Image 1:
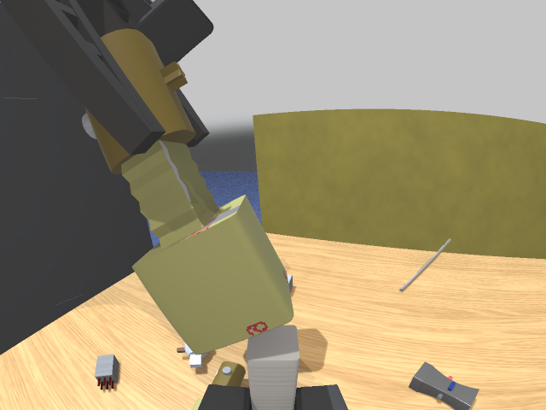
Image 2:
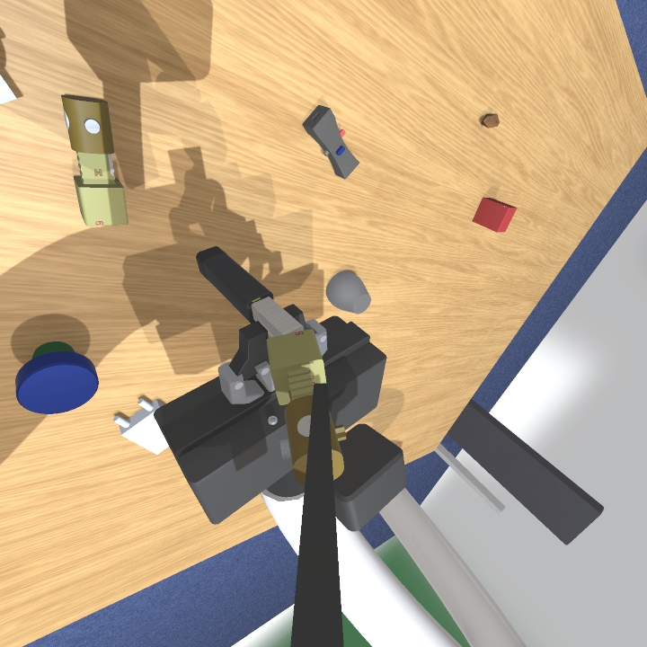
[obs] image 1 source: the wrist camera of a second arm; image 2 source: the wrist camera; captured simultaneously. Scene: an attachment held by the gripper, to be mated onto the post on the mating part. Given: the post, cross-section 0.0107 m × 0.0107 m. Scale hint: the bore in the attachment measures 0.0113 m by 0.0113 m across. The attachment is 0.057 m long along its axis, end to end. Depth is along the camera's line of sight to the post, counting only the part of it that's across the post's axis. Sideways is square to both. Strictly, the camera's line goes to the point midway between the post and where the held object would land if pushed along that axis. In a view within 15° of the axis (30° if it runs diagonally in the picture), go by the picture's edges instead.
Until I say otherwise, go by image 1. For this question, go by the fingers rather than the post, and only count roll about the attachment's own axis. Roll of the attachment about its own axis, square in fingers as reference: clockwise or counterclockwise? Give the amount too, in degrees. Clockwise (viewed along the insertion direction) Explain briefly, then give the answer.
Across its leading end, its midline runs from (203, 326) to (290, 291)
Square in the fingers, that would run from (205, 323) to (290, 293)
So it's rolled about 6° counterclockwise
Answer: 6 deg counterclockwise

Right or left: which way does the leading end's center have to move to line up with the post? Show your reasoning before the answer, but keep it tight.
Leading end at (245, 310), post at (272, 341)
Gap along the axis ≈ 7.4 mm
Pushed straight on, it lands at (247, 335)
Its miss has a component of 25.7 px left
Scale that way ≈ 4.68 px/mm
Offset = 25.7 / 4.68 = 5.5 mm
Answer: Right

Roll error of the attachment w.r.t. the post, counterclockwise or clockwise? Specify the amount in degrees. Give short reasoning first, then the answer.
Across its leading end, its midline runs from (203, 326) to (290, 291)
Matched to the post, that would run from (204, 324) to (290, 292)
So it's rolled about 3° counterclockwise
Answer: 3 deg counterclockwise

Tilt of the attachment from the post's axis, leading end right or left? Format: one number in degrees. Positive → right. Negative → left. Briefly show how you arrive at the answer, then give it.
Leading end at (245, 310)
50 mm back along its center line: (125, 85)
If it were straight, that would be at (237, 35)
The difference has a component of 121.6 px left
At about 5.53 px/mm, that's 121.6 / 5.53 = 22.0 mm
Its tail end leans asin(22.0 / 50) = 26° that way, so its leading end points right
Answer: +26

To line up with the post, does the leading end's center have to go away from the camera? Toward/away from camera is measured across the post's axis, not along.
No

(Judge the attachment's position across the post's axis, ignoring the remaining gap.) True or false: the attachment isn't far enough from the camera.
False

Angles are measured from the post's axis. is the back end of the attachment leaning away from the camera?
yes

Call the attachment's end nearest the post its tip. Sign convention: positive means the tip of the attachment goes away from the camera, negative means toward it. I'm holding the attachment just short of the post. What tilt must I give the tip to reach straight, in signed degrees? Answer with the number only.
8
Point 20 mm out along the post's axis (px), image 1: (272, 261)
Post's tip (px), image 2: (294, 339)
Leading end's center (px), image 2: (293, 351)
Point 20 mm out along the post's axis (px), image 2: (321, 364)
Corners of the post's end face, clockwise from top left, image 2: (283, 335), (303, 325), (304, 342), (285, 352)
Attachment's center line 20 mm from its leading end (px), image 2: (300, 383)
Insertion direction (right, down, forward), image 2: [-0.62, -0.51, 0.59]
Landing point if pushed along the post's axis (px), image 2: (283, 341)
